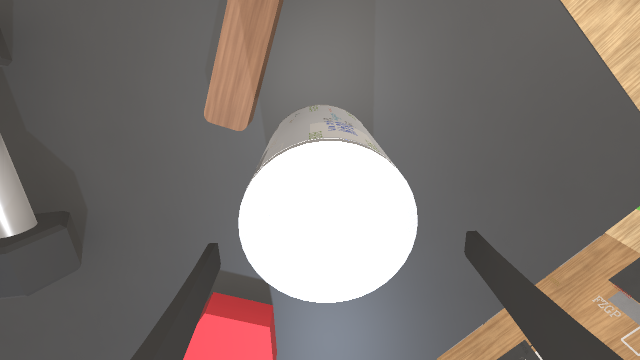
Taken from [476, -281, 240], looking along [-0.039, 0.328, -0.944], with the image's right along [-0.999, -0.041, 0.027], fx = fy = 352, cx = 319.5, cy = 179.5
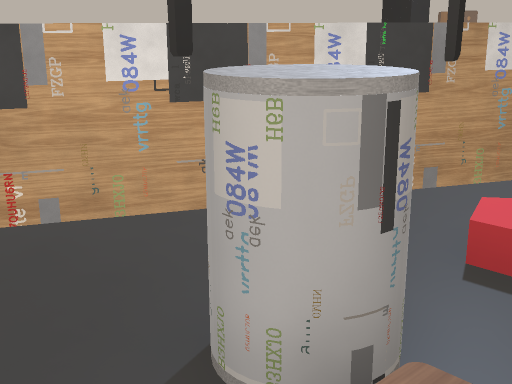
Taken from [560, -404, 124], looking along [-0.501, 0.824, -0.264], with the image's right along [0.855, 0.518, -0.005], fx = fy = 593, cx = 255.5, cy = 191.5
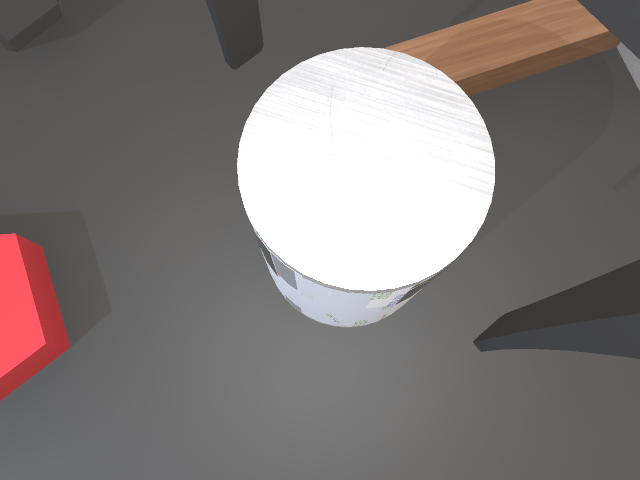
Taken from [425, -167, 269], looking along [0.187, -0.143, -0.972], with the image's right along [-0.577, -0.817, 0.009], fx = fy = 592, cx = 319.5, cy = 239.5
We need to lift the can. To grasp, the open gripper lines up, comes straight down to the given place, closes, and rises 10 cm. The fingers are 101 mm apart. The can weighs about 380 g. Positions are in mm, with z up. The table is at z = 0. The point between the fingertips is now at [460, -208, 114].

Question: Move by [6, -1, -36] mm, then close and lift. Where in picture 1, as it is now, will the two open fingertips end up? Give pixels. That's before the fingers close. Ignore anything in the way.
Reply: [225, 213] and [425, 204]

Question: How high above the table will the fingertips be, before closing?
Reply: 78 mm

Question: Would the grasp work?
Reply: Yes.

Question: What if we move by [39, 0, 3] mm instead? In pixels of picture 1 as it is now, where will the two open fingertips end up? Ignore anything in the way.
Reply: [118, 255] and [373, 243]

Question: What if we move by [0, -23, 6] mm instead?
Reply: [212, 207] and [482, 195]

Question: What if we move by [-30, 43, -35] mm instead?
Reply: [294, 290] and [477, 281]

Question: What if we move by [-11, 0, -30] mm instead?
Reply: [255, 222] and [461, 212]
